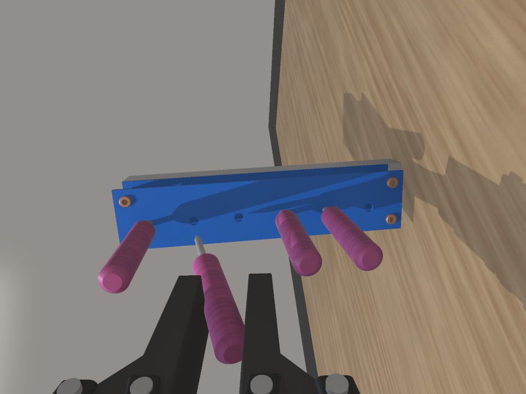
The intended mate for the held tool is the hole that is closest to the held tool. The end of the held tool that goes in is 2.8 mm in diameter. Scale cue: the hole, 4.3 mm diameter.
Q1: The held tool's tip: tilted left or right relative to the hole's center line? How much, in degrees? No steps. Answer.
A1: Left, 12°
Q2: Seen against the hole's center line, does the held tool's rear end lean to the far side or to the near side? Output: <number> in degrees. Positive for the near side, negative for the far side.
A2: -2
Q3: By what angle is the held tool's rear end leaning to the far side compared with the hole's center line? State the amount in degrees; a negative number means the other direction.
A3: 2
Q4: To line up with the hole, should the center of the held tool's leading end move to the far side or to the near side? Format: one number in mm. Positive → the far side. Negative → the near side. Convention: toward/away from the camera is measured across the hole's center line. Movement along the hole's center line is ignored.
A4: -2.4
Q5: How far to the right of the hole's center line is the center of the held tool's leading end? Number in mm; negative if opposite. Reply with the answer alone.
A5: 2.6
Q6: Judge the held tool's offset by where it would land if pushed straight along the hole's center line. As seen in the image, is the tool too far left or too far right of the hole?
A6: Too far right
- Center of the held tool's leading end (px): (196, 235)
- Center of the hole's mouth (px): (193, 220)
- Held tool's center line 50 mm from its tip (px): (216, 298)
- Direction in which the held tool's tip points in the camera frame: [-0.29, -0.32, 0.90]
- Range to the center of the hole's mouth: 18.3 cm
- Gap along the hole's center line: 12.0 mm
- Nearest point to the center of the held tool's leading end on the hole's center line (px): (191, 229)
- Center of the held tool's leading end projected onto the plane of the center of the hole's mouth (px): (198, 226)
